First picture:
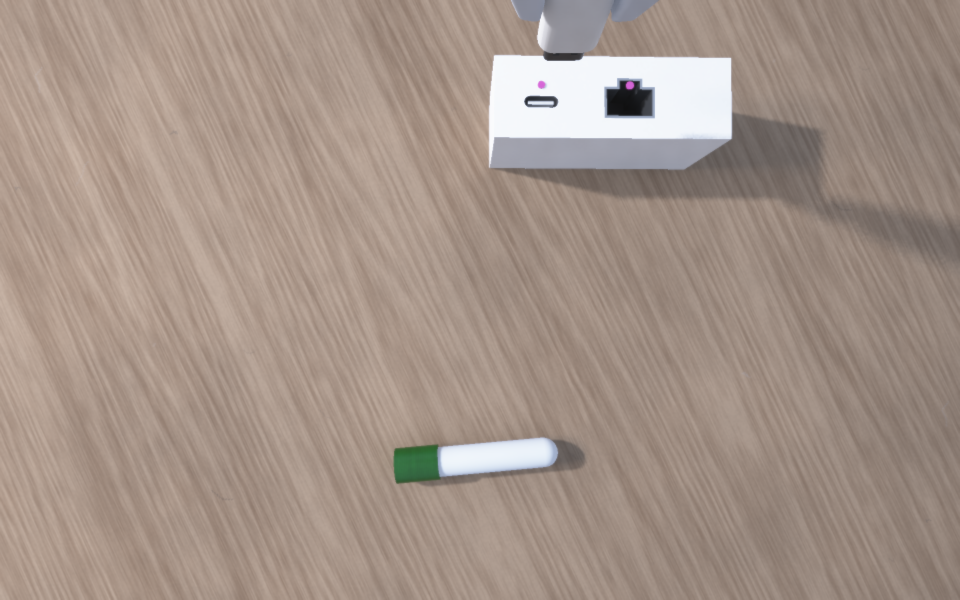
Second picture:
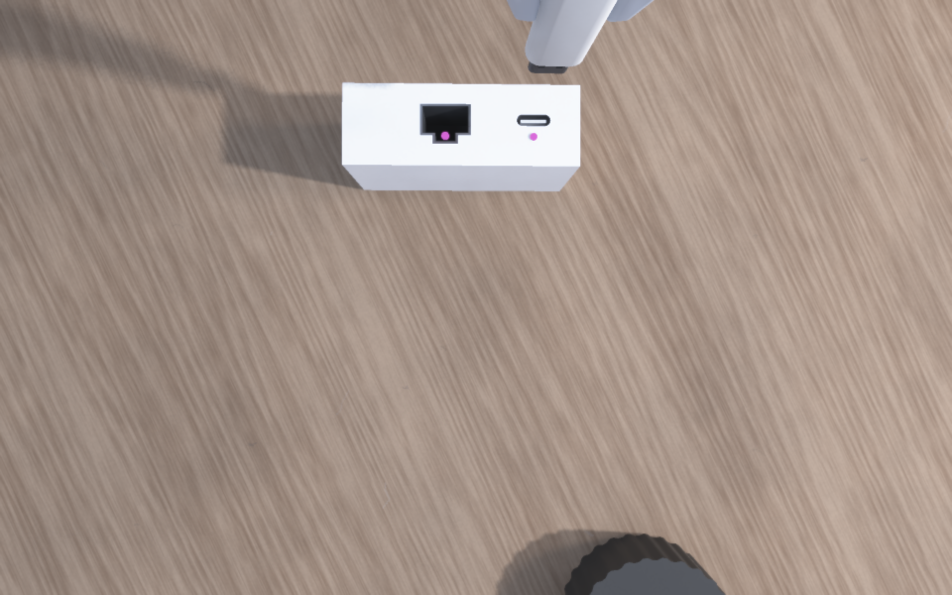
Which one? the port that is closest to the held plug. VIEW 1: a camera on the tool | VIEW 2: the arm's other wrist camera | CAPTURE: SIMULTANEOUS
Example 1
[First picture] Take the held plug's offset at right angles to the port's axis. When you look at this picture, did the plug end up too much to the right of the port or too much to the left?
right
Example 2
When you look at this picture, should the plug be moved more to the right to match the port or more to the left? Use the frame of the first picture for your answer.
left
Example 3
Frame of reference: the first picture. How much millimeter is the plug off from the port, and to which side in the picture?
1.1 mm to the right
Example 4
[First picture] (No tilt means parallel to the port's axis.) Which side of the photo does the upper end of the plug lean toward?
The left.
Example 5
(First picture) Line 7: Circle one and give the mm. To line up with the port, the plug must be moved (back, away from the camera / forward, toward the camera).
Back, away from the camera, 0.9 mm
